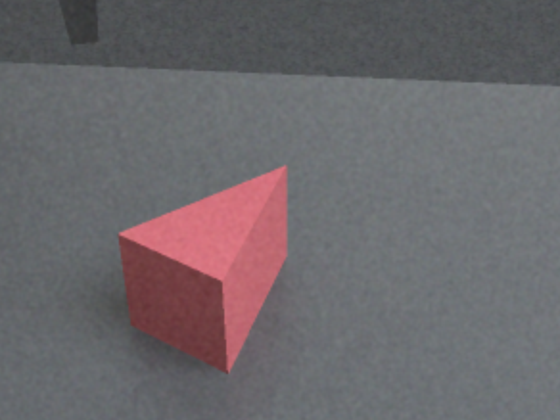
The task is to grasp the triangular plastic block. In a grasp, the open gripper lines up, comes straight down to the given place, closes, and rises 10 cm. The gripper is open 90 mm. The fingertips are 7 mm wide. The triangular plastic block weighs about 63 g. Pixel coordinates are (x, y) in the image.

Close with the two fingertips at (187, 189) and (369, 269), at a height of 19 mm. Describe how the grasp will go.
It's held firmly, and lifts cleanly.
